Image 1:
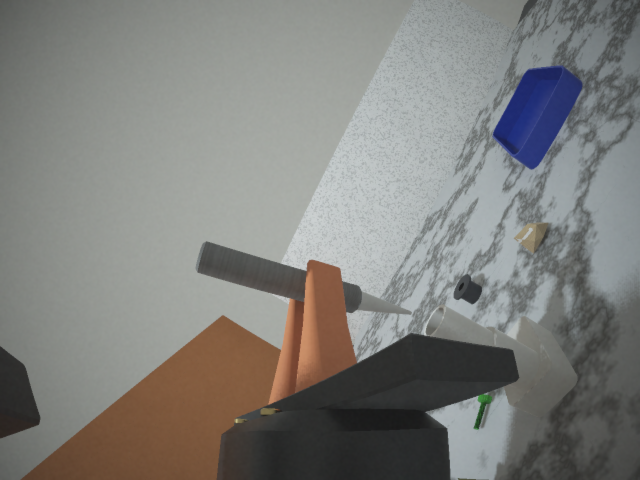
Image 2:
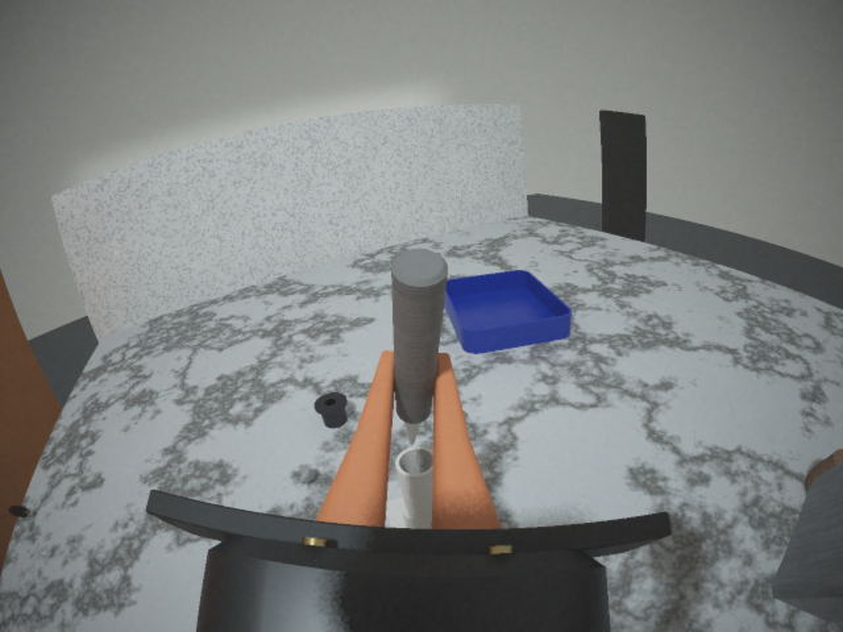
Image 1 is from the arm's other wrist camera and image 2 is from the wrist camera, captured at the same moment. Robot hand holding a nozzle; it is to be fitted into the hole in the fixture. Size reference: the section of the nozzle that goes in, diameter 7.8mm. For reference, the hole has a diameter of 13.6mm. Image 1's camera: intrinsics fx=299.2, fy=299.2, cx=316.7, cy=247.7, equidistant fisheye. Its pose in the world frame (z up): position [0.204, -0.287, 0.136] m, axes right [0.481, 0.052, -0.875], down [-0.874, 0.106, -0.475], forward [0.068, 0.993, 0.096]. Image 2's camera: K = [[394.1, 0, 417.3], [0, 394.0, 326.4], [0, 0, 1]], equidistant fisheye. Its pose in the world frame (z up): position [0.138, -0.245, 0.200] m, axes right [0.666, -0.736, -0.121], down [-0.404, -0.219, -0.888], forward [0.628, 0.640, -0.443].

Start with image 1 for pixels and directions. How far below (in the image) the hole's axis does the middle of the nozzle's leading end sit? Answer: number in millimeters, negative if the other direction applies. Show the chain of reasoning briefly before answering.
Leading end at [410, 313], hole at [434, 321]
Gap along the axis ≈ 11.9 mm
Pushed straight in, it lands at [433, 325]
Its miss has a component of 3.8 px down in the image
Scale that way ≈ 2.34 px/mm
Offset = 3.8 / 2.34 = 1.6 mm
=> 1.6

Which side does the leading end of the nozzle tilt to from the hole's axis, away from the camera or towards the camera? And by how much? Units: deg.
Away, 23°

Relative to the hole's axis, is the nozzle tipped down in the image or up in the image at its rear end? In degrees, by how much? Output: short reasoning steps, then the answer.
Leading end at [410, 313]
50 mm back along its center line: [298, 284]
If it were straight, that would be at [305, 256]
The difference has a component of 25.6 px down in the image
At about 2.61 px/mm, that's 25.6 / 2.61 = 9.8 mm
Its rear end leans asin(9.8 / 50) = 11° that way, so its leading end points up in the image
=> Down, 11°
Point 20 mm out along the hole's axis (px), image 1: [395, 300]
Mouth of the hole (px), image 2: [416, 461]
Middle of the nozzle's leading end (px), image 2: [412, 443]
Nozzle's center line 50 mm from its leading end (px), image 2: [415, 368]
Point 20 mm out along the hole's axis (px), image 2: [409, 422]
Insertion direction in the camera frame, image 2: [0.12, 0.89, 0.44]
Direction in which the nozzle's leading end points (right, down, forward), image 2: [-0.03, 0.64, 0.77]
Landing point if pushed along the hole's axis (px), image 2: [416, 464]

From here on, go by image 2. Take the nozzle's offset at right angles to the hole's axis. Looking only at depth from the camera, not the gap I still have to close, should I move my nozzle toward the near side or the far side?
Toward the far side.

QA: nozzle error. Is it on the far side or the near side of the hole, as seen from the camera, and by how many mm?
Near side, 2.1 mm
